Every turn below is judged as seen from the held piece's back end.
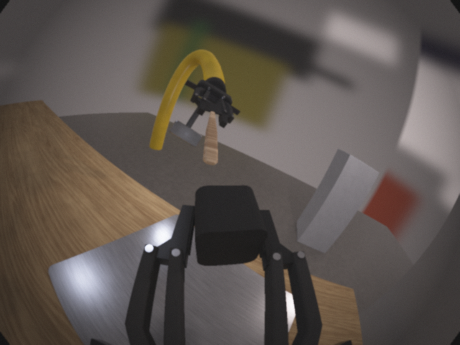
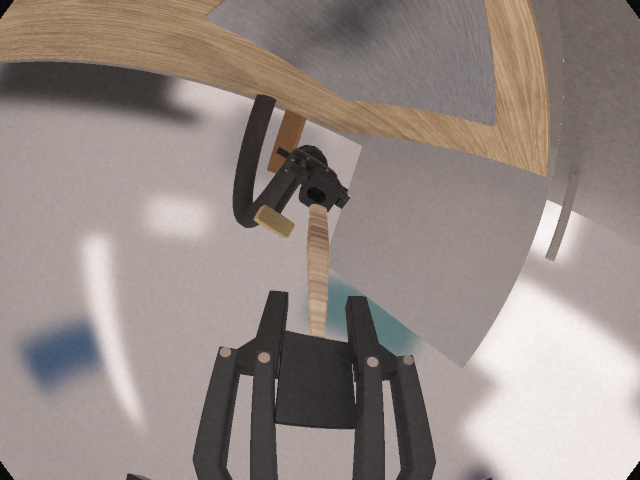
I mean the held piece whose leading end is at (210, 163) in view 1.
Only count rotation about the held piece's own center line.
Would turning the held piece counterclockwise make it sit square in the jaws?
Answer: Yes
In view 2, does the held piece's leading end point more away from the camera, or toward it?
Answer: Away
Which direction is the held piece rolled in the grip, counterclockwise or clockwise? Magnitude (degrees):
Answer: Clockwise, 15°
